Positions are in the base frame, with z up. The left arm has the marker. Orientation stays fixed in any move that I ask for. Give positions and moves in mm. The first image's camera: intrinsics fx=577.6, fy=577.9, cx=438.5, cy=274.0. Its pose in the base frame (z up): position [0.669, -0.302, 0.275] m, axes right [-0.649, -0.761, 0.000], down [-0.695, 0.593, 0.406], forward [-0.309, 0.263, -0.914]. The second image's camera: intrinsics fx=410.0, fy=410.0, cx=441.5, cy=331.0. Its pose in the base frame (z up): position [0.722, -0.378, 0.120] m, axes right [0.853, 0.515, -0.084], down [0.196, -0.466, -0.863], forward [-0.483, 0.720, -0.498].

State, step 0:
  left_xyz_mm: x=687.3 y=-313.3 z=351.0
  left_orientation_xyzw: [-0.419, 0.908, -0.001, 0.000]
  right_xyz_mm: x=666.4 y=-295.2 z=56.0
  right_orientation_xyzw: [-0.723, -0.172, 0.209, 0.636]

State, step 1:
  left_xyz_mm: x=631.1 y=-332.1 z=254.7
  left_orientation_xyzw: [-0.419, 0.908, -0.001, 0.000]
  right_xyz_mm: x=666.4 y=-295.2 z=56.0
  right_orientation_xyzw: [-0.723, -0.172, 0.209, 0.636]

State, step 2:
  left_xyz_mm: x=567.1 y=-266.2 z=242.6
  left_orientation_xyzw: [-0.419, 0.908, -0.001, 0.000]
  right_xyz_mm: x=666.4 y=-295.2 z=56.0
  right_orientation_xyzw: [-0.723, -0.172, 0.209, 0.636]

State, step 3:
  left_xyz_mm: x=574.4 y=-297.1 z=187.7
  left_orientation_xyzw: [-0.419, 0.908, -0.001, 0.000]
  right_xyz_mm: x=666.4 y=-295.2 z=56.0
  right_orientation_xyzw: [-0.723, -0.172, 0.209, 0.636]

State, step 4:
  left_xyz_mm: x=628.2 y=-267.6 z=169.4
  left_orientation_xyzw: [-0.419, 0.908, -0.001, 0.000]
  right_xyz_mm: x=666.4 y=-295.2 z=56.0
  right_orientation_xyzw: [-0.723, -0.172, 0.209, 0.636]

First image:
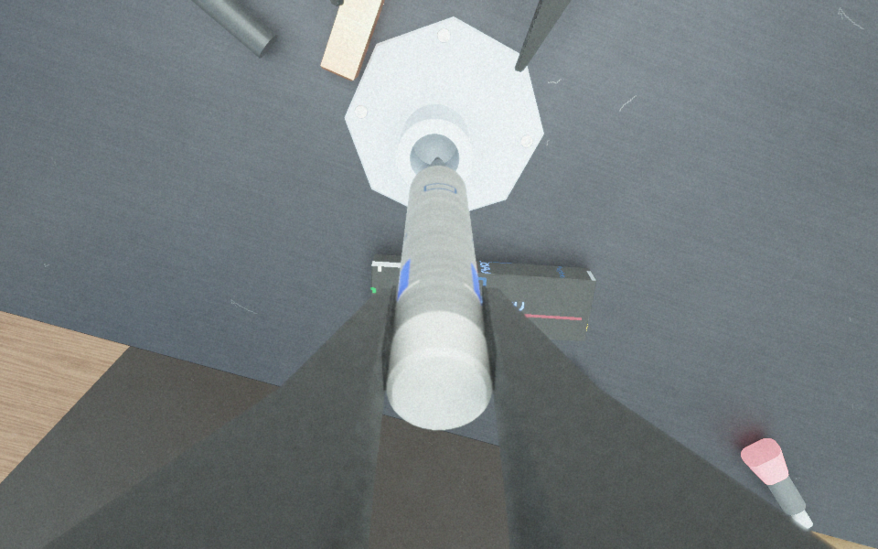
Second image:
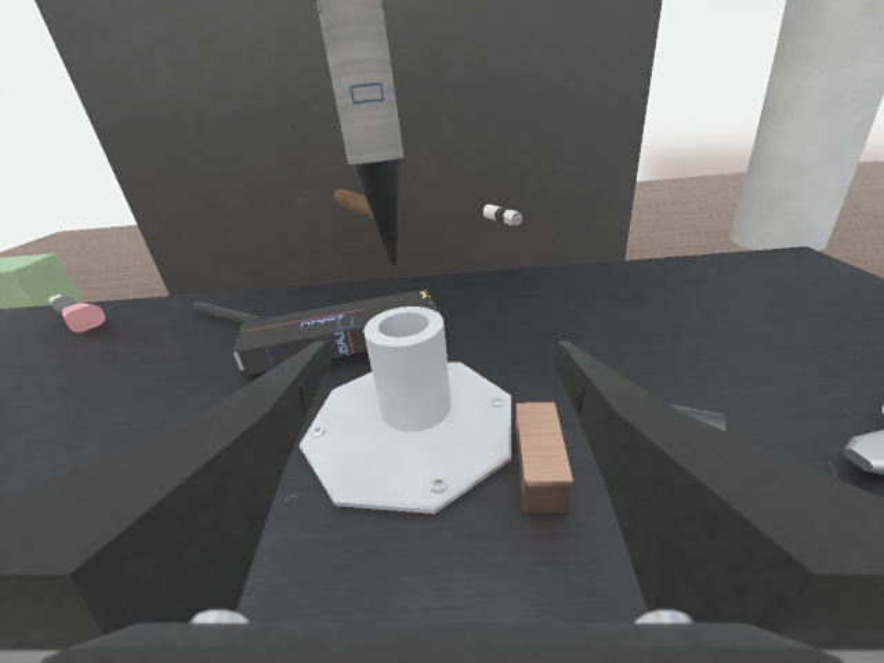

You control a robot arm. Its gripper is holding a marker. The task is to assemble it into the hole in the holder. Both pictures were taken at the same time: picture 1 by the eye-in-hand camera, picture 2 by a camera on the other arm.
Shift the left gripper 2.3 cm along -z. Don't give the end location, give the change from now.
x=0.0 y=0.0 z=-23.0
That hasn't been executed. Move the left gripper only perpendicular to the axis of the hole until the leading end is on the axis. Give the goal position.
x=624.5 y=-262.7 z=169.4
